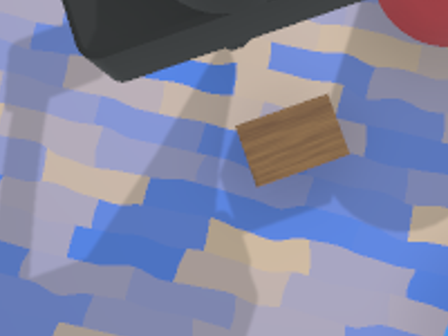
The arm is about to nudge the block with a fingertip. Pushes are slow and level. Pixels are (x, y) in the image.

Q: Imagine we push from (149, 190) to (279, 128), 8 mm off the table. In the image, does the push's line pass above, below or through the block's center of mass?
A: Above it

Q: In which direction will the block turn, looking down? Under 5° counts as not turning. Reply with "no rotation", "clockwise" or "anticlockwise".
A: clockwise
